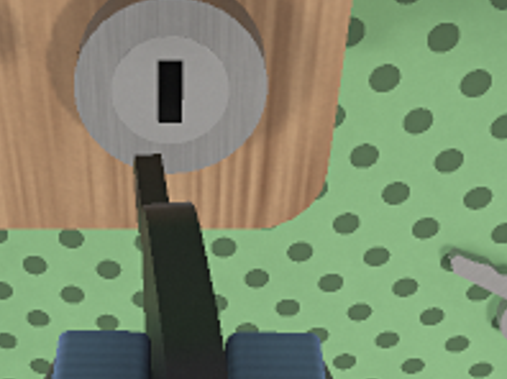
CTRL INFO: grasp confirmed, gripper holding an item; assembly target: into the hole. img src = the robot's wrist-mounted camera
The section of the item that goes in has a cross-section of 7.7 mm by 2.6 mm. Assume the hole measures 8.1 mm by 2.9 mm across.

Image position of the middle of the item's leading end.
[146, 171]
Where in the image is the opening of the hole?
[170, 92]
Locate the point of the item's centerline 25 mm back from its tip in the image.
[171, 343]
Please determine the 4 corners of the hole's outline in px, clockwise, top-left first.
[156, 60], [182, 59], [182, 122], [158, 123]
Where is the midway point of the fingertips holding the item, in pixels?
[187, 366]
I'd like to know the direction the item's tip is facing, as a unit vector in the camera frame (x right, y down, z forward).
[-0.07, -0.71, 0.70]
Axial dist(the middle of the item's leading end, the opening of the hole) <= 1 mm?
No
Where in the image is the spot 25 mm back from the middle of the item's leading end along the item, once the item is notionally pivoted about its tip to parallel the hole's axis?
[134, 347]
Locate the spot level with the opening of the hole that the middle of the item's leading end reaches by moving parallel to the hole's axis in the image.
[152, 82]
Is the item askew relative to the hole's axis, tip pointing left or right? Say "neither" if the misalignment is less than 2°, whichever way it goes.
Left
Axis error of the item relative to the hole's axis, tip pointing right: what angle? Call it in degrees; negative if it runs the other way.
-7
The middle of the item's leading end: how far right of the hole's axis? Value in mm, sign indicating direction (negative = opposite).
-2.1
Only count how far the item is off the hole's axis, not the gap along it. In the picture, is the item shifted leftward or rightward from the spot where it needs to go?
It's shifted leftward.
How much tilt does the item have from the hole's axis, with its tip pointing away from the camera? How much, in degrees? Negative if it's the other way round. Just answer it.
1
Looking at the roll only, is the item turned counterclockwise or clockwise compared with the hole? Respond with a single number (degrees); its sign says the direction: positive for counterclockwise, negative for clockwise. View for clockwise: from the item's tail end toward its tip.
0
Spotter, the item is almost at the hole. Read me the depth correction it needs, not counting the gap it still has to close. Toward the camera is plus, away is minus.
-1.1 mm
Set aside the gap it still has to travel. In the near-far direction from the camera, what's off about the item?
It's too near the camera.
